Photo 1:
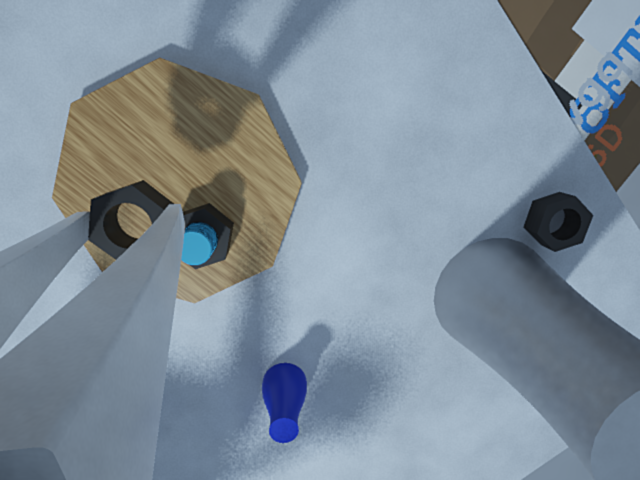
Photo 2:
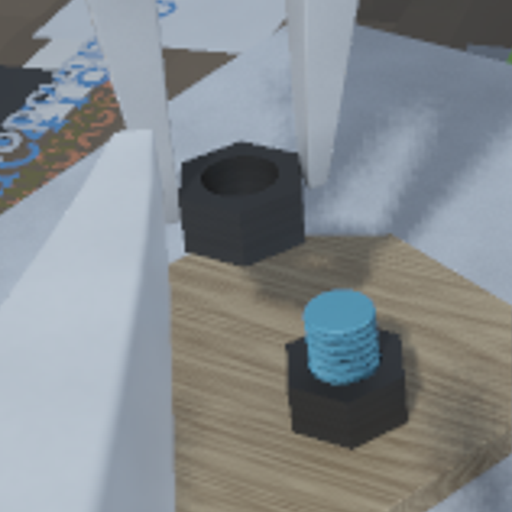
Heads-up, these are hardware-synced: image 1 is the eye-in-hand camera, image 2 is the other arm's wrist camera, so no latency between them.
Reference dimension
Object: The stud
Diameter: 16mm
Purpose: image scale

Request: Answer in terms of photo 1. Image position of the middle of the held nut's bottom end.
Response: (140, 217)
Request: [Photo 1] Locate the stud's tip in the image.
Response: (193, 248)
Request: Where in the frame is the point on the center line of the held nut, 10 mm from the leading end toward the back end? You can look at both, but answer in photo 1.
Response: (131, 223)
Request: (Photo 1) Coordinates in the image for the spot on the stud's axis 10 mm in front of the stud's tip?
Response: (187, 255)
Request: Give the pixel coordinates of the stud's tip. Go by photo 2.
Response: (339, 309)
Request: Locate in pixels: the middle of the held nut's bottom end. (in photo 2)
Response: (245, 229)
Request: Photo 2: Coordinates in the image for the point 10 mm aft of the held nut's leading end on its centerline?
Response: (241, 190)
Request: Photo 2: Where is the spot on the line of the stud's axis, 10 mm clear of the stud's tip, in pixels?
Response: (335, 271)
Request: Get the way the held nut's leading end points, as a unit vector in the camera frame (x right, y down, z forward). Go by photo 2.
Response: [-0.01, 0.82, 0.57]
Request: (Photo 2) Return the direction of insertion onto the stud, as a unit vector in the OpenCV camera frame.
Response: [0.01, 0.82, 0.58]
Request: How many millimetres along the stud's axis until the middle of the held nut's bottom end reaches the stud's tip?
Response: 13.7 mm
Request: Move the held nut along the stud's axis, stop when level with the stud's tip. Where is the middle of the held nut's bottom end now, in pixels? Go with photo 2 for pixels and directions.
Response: (252, 281)
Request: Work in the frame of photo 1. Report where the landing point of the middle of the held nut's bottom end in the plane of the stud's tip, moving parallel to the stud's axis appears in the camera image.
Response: (151, 210)
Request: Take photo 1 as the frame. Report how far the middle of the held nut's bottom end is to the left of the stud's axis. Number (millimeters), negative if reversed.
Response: 15.6
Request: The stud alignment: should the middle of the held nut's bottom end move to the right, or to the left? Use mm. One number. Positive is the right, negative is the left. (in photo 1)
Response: 15.6
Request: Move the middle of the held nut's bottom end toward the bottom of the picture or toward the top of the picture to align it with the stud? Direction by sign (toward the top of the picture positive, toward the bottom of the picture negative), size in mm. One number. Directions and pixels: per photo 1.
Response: -16.8
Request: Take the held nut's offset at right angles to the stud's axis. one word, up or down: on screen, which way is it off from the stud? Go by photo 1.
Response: up
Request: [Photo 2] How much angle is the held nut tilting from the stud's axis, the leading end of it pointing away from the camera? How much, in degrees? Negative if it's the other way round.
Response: 0
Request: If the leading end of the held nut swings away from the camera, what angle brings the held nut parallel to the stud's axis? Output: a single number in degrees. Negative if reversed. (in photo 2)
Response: 0
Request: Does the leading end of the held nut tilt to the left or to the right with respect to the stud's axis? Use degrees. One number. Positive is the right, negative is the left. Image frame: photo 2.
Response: -1
